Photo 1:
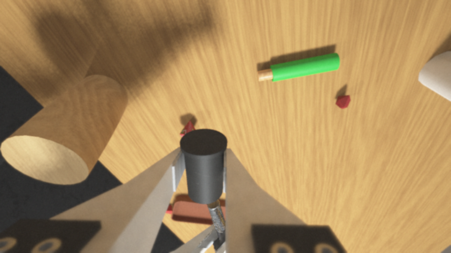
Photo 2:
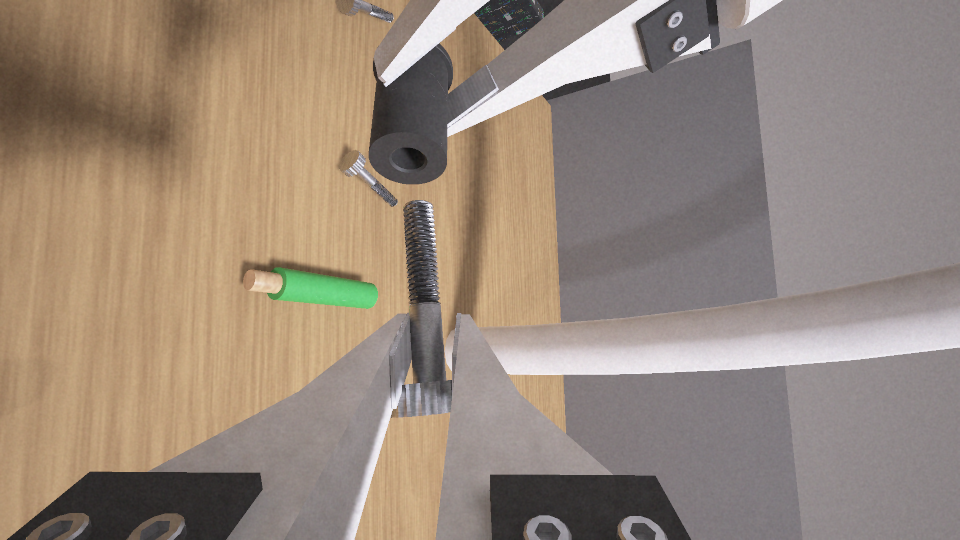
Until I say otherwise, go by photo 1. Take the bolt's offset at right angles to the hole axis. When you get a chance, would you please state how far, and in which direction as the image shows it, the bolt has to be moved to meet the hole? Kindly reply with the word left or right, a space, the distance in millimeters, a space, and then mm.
left 4 mm

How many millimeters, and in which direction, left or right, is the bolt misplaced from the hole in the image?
4 mm, right

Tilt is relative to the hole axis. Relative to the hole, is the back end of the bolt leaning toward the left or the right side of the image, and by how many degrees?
Toward the right side, 11.4 degrees

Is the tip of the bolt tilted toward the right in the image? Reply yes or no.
no

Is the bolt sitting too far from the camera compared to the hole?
No
